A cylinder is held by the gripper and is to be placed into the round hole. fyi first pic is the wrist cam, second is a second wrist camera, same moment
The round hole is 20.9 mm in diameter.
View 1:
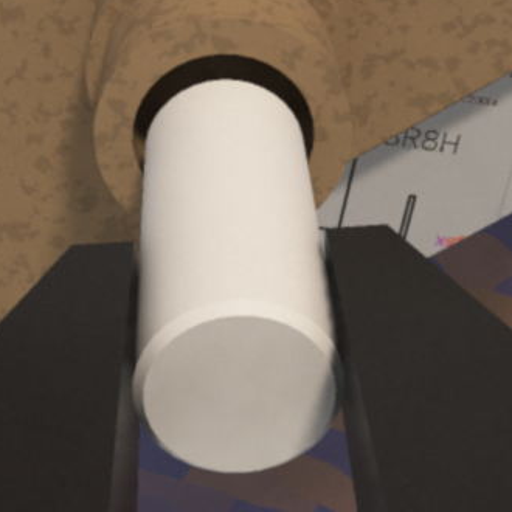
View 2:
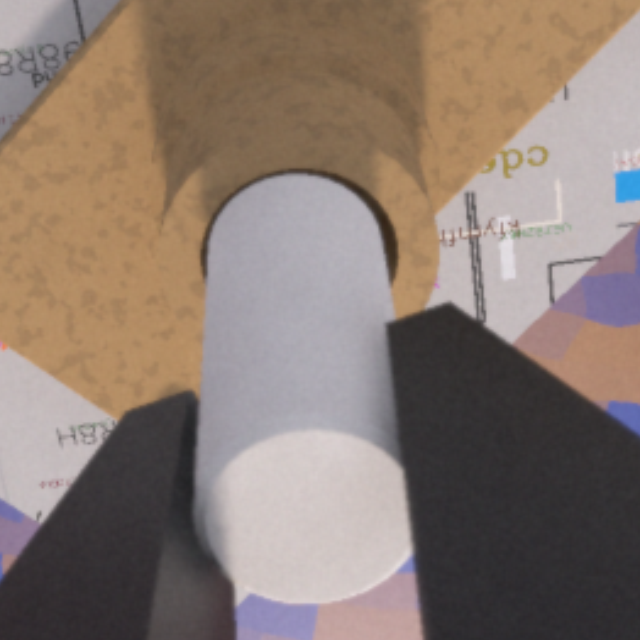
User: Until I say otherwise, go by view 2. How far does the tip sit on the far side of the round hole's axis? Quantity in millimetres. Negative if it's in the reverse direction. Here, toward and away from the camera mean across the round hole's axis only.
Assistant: -1.2
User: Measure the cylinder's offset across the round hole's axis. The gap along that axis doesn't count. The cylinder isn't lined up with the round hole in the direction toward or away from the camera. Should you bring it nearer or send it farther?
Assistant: Farther
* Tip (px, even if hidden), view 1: (224, 147)
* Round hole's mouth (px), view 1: (223, 137)
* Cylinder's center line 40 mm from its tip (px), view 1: (237, 364)
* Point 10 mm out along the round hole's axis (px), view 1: (226, 180)
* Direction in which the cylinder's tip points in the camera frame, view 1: [-0.05, -0.40, 0.92]
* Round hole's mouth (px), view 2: (299, 258)
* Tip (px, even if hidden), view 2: (295, 249)
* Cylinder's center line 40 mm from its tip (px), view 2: (309, 484)
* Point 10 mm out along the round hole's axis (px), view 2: (302, 306)
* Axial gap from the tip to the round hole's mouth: 0.2 mm
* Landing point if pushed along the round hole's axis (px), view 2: (295, 248)
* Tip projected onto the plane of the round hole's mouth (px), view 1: (224, 147)
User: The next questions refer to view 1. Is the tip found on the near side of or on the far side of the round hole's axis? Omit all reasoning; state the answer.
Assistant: Far side
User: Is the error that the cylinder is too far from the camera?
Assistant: Yes
